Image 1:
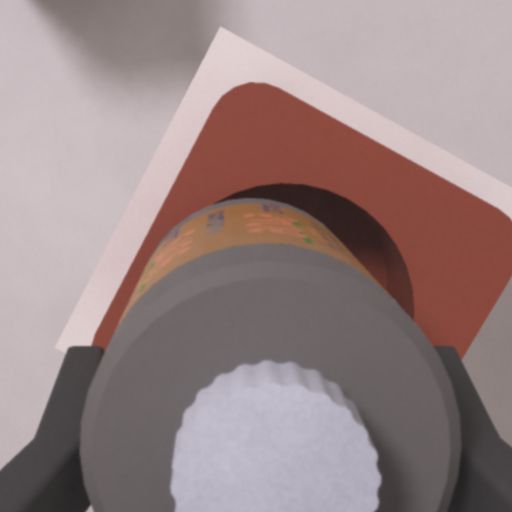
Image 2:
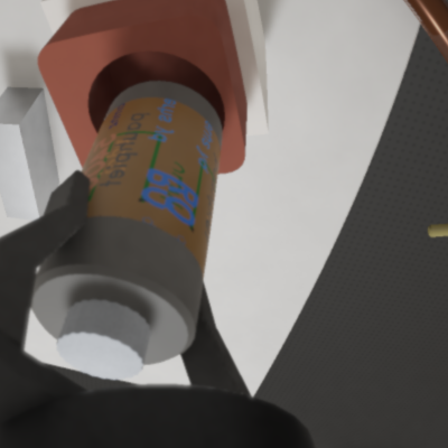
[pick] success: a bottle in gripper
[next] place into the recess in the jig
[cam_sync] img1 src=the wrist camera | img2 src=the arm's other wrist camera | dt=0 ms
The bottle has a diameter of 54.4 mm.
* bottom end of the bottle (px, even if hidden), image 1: (249, 309)
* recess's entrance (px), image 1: (283, 314)
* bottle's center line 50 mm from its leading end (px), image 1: (256, 358)
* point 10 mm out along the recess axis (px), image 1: (286, 322)
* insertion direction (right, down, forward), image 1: [0.00, -0.20, 0.98]
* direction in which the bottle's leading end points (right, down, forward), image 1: [0.00, -0.20, 0.98]
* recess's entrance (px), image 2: (155, 114)
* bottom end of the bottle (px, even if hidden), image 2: (164, 130)
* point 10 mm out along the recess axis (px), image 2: (151, 126)
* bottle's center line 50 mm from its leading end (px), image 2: (143, 202)
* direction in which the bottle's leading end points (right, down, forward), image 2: [0.23, -0.69, 0.69]
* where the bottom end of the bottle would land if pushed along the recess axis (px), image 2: (164, 127)
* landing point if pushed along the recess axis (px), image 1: (249, 308)
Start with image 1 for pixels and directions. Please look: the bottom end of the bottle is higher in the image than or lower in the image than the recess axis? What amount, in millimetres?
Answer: higher, 2 mm
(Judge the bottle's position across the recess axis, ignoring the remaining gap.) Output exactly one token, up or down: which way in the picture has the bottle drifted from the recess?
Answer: up
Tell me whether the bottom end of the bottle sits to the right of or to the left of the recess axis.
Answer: left
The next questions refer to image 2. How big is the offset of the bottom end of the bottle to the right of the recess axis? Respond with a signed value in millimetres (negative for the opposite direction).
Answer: +6
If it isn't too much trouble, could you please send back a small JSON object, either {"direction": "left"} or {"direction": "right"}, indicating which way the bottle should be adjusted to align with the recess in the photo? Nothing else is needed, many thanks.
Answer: {"direction": "left"}
